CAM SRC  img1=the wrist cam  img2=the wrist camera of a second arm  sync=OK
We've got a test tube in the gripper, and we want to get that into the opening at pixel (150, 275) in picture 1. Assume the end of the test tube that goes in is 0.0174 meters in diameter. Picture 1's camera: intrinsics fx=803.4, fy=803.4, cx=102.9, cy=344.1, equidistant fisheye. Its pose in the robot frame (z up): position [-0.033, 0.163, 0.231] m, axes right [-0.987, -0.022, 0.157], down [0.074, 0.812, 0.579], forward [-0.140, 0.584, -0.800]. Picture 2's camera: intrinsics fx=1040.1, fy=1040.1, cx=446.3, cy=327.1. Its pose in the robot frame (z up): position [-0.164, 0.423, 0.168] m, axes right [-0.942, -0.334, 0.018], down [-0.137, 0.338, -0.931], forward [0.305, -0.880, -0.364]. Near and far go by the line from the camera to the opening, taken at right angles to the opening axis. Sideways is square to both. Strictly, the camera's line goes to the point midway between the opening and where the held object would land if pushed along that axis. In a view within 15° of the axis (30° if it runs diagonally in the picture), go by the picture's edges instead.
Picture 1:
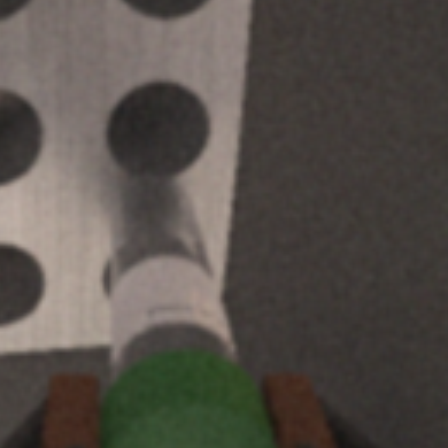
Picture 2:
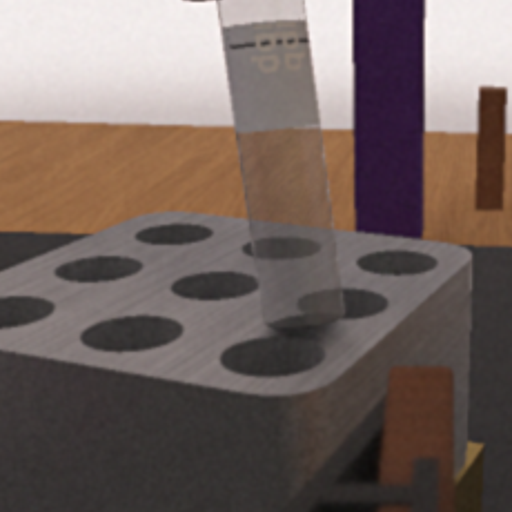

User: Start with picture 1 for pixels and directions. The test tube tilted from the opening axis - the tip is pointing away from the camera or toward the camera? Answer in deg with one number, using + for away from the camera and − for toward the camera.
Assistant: 8

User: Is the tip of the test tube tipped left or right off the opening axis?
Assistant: Right

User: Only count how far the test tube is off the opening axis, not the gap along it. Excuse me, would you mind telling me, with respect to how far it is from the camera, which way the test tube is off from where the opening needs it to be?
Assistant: Too near the camera

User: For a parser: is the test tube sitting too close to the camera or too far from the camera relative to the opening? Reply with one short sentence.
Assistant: It is too close to the camera.

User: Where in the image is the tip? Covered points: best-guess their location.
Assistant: [151, 213]

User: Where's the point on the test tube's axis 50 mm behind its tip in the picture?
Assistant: [169, 334]

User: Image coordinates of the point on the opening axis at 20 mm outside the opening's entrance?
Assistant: [171, 327]

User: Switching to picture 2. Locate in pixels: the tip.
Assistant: [304, 321]

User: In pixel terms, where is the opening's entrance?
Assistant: [273, 355]

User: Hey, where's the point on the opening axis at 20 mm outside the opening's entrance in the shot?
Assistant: [268, 261]

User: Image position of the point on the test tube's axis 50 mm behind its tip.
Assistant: [272, 83]

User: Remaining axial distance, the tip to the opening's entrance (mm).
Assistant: 1.6 mm

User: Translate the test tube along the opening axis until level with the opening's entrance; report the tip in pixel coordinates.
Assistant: [305, 328]

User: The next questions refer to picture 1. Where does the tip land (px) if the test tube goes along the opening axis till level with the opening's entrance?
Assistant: [150, 209]
